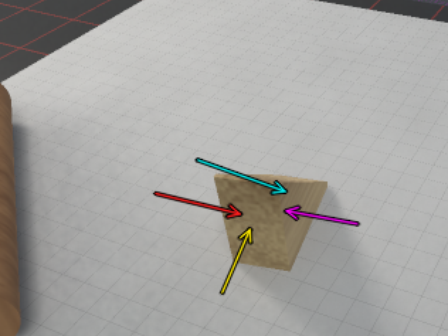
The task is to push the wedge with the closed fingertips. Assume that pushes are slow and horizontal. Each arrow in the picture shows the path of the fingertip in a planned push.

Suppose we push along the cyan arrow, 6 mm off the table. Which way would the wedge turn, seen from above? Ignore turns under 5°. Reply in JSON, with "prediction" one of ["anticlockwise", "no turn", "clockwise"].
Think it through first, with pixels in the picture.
The push goes from [197, 160] to [284, 191].
In the picture, it goes mostly right.
The center of mass is at [273, 207]. Projected to the push's height, it's at [275, 223].
The push's line passes above the center of mass.
Pushing right, above the center of mass, turns it clockwise.
Answer: {"prediction": "clockwise"}
